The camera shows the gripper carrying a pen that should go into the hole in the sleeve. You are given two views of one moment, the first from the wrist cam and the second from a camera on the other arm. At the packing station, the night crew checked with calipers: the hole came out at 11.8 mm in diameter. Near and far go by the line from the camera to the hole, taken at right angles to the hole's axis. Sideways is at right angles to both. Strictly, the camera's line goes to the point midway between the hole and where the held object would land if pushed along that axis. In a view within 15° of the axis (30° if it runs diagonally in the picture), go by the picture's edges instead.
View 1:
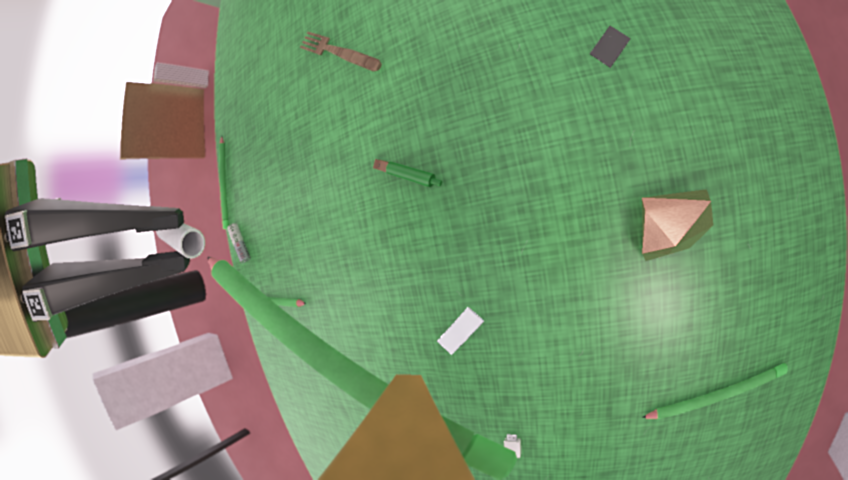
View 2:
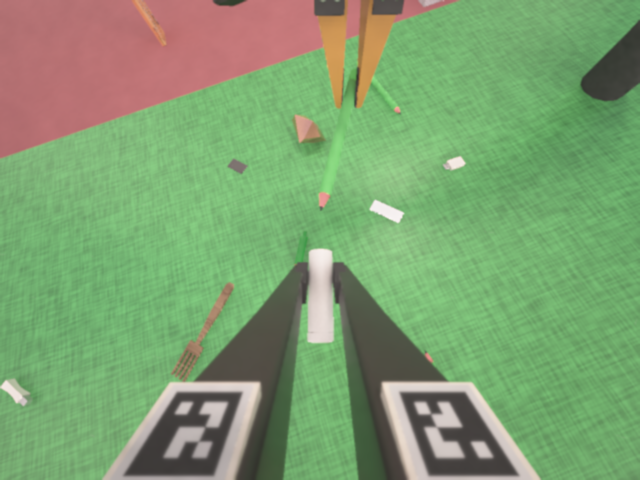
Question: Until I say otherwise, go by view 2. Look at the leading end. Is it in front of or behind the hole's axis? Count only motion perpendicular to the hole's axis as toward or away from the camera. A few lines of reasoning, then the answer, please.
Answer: View 2: leading end at (320, 210), hole at (320, 251)
View 1: leading end at (208, 257), hole at (192, 243)
Let g be the gap along the axis, d the offset away from view 2's camera, and s the offset to the right in view 2
s ≈ 0.0 mm
In view 2 it looks 26.2 mm out along the axis: 0.97 g - 0.23 d = 26.2
In view 1 it looks 8.5 mm out along the axis: 0.4 g + 0.71 d + 0.58 s = 8.5
Solving: g = 26.3 mm, d = -2.9 mm
So: in front
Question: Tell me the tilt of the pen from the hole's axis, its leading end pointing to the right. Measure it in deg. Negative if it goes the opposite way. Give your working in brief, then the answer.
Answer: Leading end at (320, 210)
50 mm back along its center line: (336, 148)
If it were straight, that would be at (320, 146)
The difference has a component of 15.8 px to the right
At about 1.4 px/mm, that's 15.8 / 1.4 = 11.3 mm
Its rear end leans asin(11.3 / 50) = 13° that way, so its leading end points to the left
So: -13
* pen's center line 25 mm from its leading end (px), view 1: (238, 286)
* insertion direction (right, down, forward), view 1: [-0.88, -0.17, 0.44]
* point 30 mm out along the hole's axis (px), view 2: (320, 207)
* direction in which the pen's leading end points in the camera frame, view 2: [-0.23, 0.92, -0.33]
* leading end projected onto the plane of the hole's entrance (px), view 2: (320, 250)
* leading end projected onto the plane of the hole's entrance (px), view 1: (187, 245)
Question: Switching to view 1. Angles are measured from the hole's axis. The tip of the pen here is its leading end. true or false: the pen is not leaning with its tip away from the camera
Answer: true
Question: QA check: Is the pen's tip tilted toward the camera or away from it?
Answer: The tip is tilted 9° toward the camera.
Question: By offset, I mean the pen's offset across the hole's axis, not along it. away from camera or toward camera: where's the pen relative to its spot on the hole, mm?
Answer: toward camera, 2.1 mm
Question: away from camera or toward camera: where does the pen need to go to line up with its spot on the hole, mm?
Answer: away from camera, 2.1 mm
